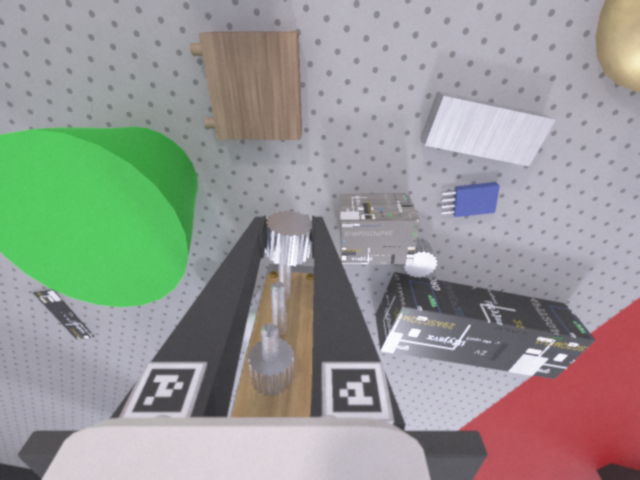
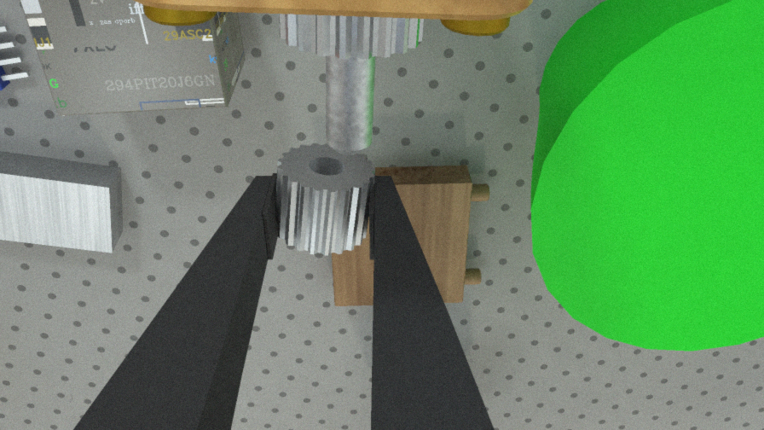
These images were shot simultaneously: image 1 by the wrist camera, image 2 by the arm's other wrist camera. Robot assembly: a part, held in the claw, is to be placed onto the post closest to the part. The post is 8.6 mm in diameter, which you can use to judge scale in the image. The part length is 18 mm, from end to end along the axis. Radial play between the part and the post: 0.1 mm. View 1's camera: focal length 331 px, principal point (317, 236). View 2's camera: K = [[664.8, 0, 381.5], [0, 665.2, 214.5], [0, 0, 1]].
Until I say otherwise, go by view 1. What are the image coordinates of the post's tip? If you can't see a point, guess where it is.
(278, 284)
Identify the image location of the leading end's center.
(287, 251)
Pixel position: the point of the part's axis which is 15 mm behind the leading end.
(289, 228)
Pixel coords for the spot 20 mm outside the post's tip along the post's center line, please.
(277, 256)
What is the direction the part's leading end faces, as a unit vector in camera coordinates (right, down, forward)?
[-0.13, 0.82, 0.56]
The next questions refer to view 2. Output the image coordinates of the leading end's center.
(326, 166)
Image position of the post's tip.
(349, 83)
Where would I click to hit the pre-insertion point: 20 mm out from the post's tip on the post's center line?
(347, 161)
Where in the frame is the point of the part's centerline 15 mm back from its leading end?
(322, 217)
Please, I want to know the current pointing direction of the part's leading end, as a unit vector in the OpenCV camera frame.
[0.13, -0.83, -0.54]
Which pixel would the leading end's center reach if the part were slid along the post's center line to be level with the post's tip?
(326, 79)
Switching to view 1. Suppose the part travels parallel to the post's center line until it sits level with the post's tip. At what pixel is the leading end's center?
(287, 283)
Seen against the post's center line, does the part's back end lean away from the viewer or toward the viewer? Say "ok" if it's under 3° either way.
ok
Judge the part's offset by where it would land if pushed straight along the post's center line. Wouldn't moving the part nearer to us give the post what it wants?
Yes
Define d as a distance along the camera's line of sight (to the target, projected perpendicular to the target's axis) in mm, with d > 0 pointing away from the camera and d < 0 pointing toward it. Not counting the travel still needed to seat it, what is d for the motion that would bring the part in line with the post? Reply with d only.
-1
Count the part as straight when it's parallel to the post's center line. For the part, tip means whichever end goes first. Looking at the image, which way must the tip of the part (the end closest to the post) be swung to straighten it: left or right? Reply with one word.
right
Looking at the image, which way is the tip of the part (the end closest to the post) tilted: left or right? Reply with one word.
left
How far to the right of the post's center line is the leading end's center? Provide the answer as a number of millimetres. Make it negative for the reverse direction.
5
